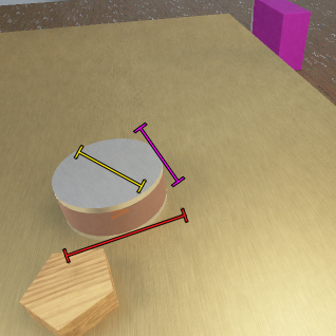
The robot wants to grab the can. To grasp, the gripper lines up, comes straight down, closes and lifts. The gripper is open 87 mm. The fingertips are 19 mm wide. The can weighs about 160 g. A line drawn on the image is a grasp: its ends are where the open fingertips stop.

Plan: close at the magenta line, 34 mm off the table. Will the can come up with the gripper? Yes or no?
No
